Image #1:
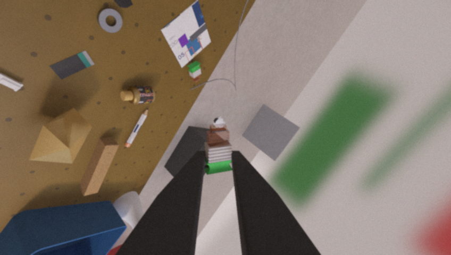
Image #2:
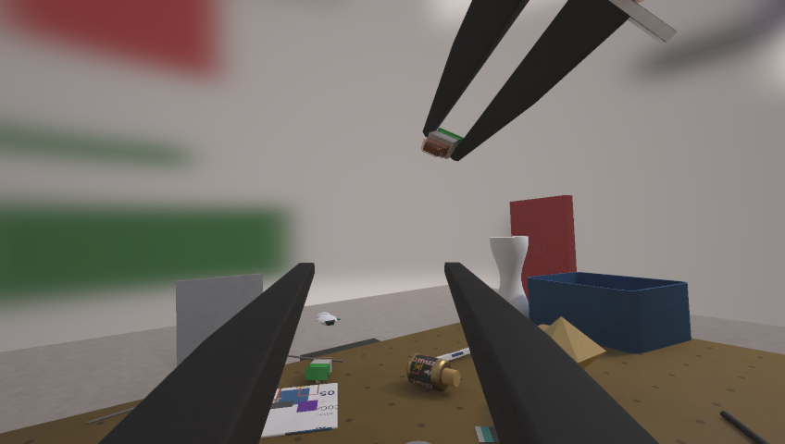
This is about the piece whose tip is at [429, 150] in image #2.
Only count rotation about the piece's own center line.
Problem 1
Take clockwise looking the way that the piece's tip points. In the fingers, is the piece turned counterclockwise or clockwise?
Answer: Clockwise
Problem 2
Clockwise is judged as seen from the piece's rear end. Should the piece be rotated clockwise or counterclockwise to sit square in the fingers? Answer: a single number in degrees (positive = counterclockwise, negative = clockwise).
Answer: 16
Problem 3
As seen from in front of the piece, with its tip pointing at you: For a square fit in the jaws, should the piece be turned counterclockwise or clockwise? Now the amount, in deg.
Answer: Clockwise, 16°
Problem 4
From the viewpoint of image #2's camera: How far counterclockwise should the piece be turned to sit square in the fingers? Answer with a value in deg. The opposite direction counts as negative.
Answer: -16
